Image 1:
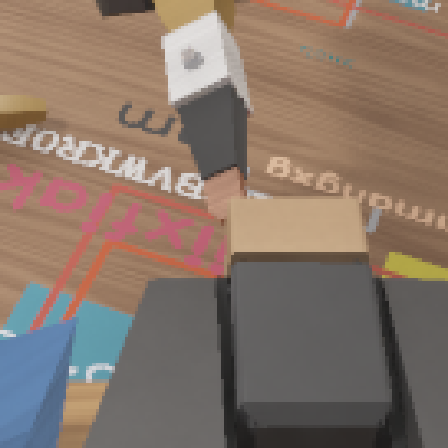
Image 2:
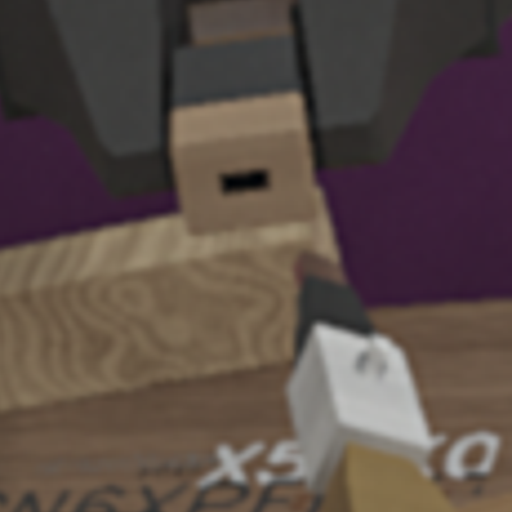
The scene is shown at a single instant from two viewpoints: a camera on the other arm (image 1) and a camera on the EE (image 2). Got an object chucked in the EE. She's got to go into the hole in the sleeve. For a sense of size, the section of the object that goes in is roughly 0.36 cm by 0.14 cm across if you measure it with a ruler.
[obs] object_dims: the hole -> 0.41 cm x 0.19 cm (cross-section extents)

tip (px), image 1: (230, 218)
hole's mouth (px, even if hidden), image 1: (290, 235)
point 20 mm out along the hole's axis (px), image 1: (275, 98)
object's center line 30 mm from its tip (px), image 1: (201, 45)
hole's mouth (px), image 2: (245, 181)
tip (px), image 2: (313, 257)
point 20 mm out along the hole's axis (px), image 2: (251, 292)
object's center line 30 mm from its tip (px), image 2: (368, 465)
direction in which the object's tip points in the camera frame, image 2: [-0.07, -0.65, 0.75]
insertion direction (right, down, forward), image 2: [0.00, -0.65, 0.76]
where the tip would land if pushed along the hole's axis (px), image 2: (308, 220)
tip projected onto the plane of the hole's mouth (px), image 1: (233, 271)

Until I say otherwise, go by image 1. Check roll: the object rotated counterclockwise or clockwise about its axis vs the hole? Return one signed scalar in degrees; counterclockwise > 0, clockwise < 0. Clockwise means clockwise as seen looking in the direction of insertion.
-28

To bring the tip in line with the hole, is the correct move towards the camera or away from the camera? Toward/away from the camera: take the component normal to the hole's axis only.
towards

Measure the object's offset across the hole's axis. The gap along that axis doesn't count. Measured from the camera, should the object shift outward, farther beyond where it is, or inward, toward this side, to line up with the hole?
Inward

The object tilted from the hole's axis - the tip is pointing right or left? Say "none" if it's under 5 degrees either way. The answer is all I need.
none

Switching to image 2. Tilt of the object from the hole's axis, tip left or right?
left

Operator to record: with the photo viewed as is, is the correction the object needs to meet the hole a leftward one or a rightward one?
Leftward

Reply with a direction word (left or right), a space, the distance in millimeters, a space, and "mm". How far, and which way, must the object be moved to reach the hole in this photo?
left 5 mm
